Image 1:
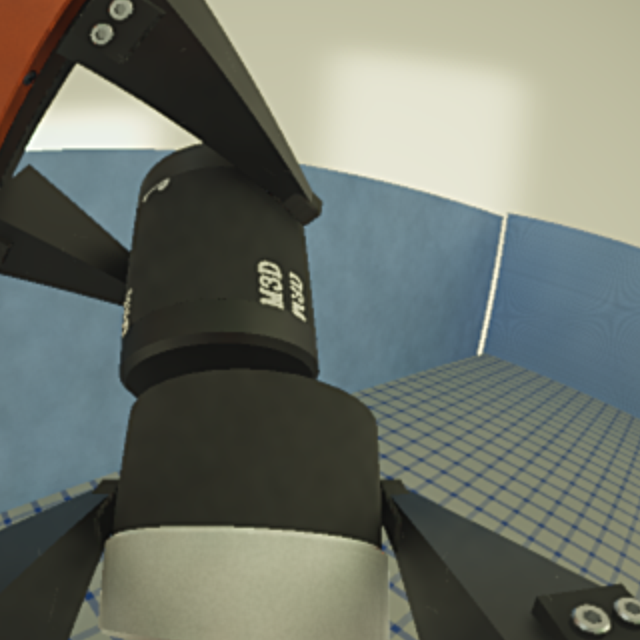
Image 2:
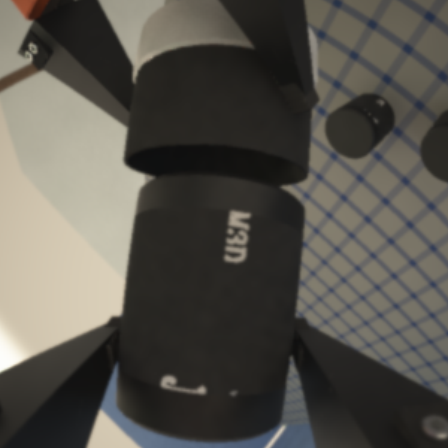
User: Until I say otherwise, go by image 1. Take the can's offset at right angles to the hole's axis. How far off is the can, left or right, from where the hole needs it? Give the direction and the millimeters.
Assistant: 11 mm left
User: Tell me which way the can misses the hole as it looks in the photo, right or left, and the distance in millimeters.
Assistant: Left, 11 millimeters
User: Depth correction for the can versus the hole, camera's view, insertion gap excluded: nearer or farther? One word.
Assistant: farther
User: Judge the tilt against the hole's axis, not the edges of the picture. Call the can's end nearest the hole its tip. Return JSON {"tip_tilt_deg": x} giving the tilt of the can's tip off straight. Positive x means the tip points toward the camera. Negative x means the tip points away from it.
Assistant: {"tip_tilt_deg": -7}
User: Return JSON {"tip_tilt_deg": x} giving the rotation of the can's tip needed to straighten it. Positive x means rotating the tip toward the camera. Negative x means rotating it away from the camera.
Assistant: {"tip_tilt_deg": 7}
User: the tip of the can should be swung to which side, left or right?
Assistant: left
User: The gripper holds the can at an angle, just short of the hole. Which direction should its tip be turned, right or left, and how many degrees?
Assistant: Left, 6 degrees
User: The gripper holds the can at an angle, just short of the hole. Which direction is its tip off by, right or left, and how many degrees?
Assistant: Right, 6 degrees
